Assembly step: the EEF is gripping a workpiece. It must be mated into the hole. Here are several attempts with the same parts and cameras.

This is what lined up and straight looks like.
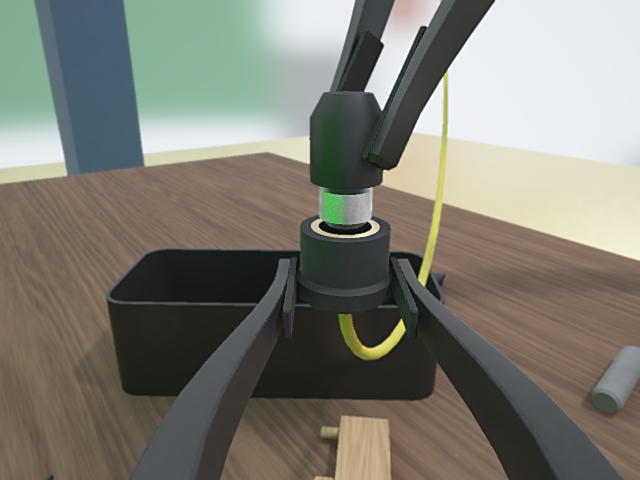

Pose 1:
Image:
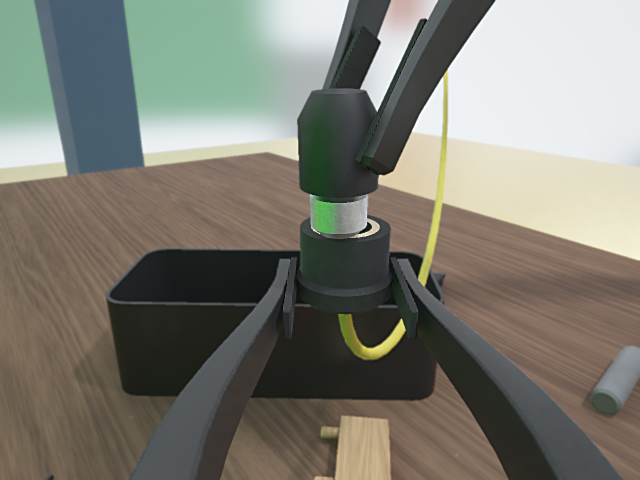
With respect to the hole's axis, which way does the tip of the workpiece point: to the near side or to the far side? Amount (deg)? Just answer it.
far side, 2°
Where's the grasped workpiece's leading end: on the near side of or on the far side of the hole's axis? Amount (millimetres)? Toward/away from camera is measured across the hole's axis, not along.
near side, 11 mm

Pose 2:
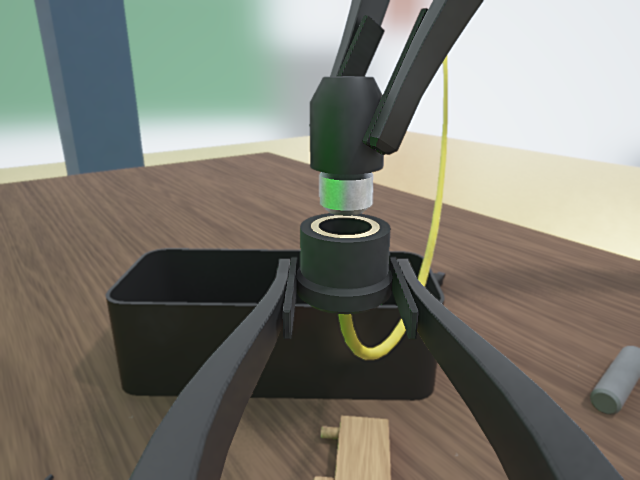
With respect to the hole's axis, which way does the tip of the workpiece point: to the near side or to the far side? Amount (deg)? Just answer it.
0°
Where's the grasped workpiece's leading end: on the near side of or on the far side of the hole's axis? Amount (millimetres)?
0 mm

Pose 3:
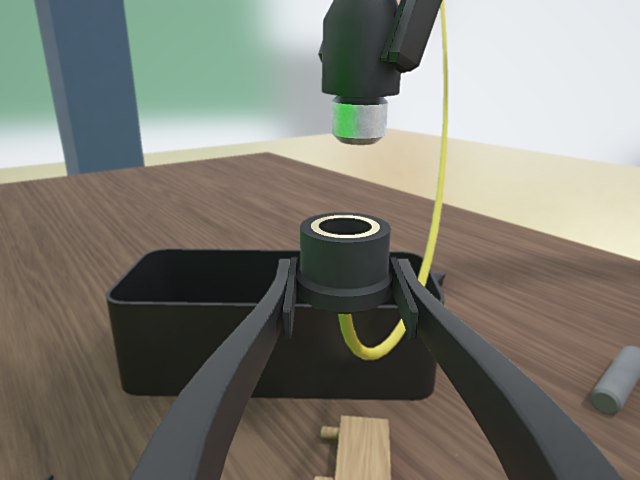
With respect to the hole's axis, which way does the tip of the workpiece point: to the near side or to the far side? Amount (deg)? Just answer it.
far side, 3°
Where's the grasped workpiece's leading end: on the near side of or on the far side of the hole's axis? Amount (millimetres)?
far side, 1 mm

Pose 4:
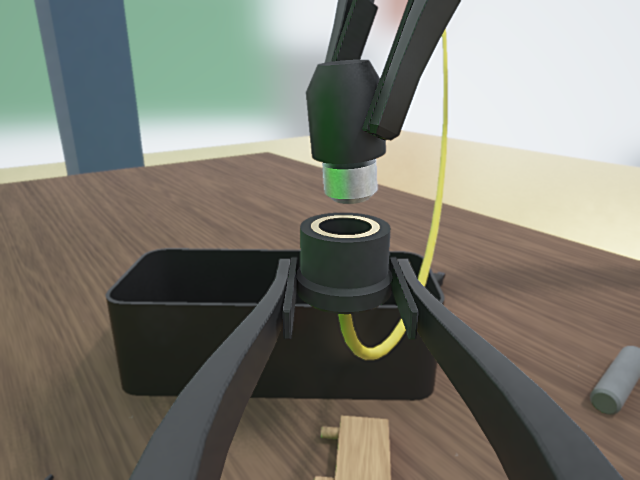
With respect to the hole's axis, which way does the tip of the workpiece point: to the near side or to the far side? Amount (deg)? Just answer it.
far side, 4°
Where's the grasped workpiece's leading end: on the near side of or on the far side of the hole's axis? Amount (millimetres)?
0 mm

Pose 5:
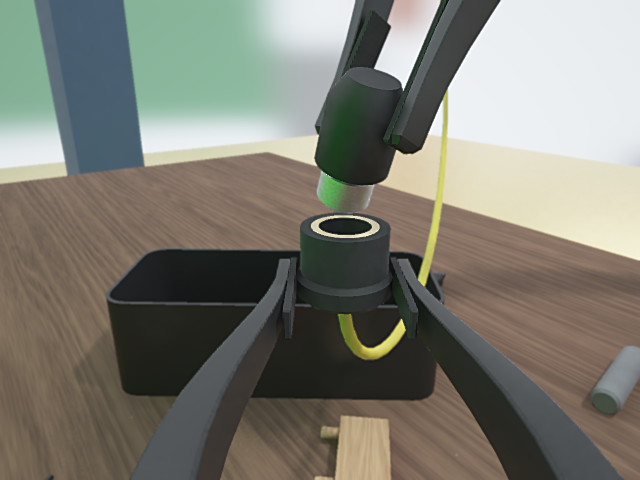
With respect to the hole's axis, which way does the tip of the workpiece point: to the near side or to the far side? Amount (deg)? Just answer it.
far side, 17°
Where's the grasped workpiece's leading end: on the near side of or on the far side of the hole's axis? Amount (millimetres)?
near side, 1 mm
